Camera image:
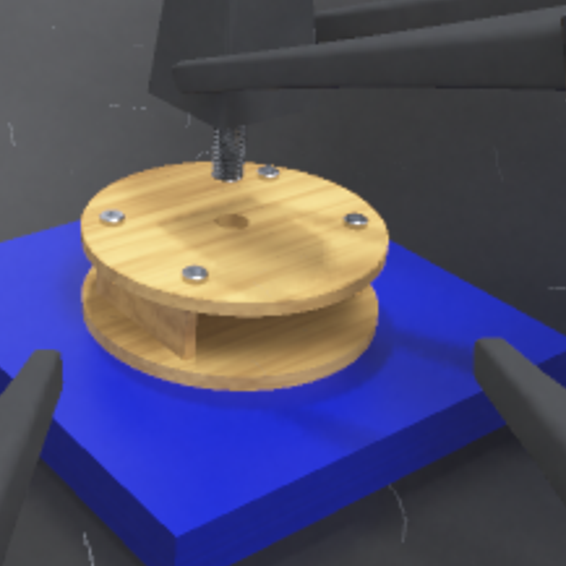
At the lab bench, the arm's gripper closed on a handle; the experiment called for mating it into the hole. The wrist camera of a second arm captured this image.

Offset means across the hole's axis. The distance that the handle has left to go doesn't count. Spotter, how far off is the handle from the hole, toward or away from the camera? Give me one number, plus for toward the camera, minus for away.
-2.4 mm
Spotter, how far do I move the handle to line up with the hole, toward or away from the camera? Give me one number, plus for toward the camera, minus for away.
+2.4 mm
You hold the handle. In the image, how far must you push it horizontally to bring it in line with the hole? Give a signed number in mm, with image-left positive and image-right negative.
-1.9 mm
